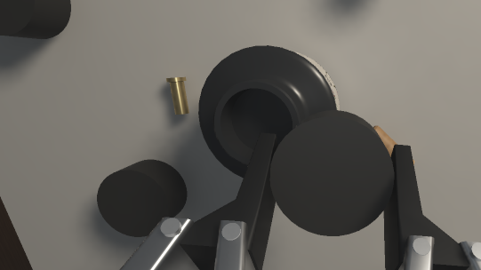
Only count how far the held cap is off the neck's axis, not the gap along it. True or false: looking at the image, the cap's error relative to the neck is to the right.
True
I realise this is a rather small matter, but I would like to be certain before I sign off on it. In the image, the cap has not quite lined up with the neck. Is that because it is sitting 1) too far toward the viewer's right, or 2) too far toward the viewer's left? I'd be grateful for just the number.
1
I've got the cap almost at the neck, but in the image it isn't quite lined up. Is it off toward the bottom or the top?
bottom
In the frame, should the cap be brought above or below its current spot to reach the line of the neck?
Above
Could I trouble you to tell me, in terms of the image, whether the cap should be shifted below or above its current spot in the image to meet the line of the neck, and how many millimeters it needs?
Above, 12 mm
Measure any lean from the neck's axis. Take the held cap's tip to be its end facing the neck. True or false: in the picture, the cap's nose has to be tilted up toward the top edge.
True
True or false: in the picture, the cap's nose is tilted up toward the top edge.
False
